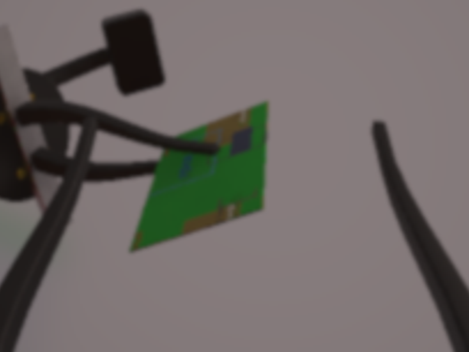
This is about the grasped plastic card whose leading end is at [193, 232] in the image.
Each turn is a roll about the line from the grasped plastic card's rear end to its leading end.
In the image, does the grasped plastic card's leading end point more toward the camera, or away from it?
Toward
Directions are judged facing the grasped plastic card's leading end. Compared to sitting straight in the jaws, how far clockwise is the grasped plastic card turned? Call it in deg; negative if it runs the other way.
-15
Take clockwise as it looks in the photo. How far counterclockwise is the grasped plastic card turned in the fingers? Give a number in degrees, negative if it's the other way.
15
